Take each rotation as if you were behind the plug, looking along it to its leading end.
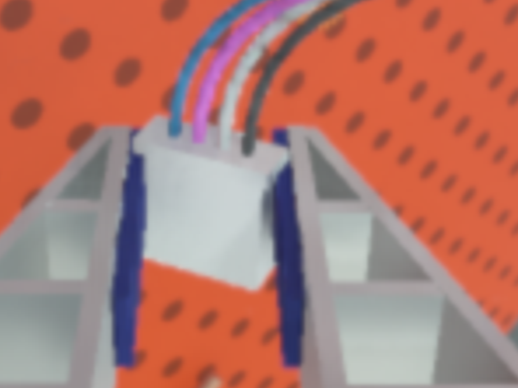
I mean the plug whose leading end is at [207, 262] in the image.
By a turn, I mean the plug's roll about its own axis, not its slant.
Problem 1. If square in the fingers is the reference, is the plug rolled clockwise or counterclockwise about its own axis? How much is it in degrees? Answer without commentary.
clockwise, 24.7 deg
